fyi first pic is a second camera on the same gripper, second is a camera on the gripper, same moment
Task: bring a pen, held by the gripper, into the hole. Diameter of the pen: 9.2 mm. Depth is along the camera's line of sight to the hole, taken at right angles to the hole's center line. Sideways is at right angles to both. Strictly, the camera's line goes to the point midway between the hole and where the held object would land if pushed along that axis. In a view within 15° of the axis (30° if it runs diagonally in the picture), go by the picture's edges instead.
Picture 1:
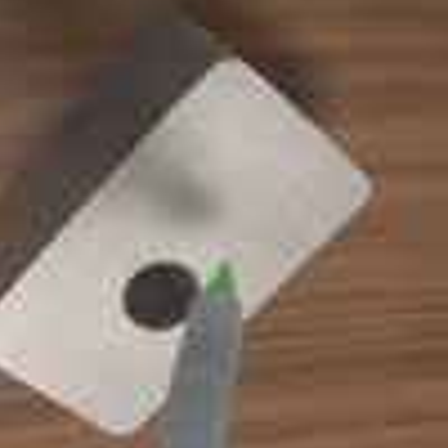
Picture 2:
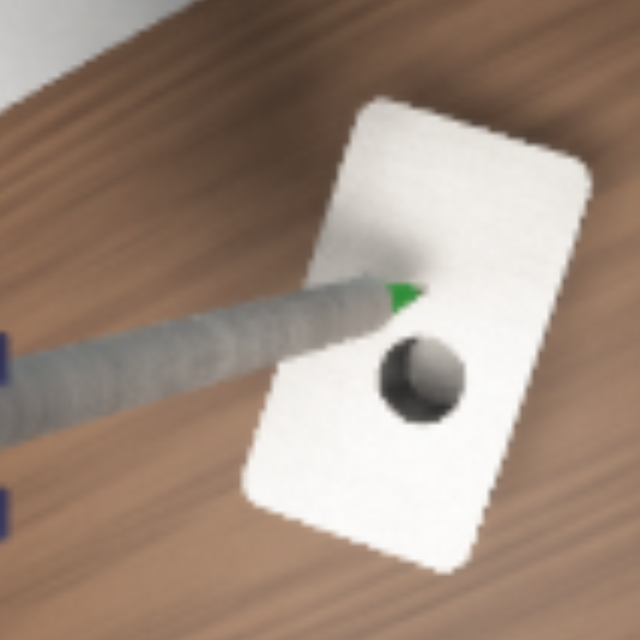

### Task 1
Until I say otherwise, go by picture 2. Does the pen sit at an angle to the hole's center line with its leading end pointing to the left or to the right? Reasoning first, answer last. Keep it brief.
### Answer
Leading end at [425, 289]
50 mm back along its center line: [266, 332]
If it were straight, that would be at [384, 289]
The difference has a component of 121.7 px to the left
At about 7.23 px/mm, that's 121.7 / 7.23 = 16.8 mm
Its tail end leans asin(16.8 / 50) = 20° that way, so its leading end points to the right
Answer: Right
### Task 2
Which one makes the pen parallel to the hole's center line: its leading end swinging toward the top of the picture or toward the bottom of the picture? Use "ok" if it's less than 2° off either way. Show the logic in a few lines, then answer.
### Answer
Leading end at [425, 289]
50 mm back along its center line: [266, 332]
If it were straight, that would be at [384, 289]
The difference has a component of 44.2 px toward the bottom of the picture
At about 7.35 px/mm, that's 44.2 / 7.35 = 6.0 mm
Its tail end leans asin(6.0 / 50) = 7° that way, so its leading end points toward the top of the picture
Answer: Down
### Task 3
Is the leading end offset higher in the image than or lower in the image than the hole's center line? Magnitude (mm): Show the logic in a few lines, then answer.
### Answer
Leading end at [425, 289], hole at [421, 379]
Gap along the axis ≈ 14.5 mm
Pushed straight in, it lands at [434, 289]
Its miss has a component of 90.3 px toward the top of the picture
Scale that way ≈ 5.56 px/mm
Offset = 90.3 / 5.56 = 16.2 mm
Answer: 16.2 mm higher
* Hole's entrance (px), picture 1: [161, 296]
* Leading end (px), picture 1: [226, 263]
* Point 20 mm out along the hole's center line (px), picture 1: [186, 345]
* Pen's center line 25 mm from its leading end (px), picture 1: [213, 324]
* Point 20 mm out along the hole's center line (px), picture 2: [408, 387]
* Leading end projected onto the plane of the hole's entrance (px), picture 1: [206, 232]
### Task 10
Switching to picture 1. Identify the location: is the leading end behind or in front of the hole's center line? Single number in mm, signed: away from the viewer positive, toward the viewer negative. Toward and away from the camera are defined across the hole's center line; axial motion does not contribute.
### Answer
-8.4
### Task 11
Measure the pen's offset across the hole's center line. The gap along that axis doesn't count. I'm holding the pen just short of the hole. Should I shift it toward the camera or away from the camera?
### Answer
I should shift it away from the camera.
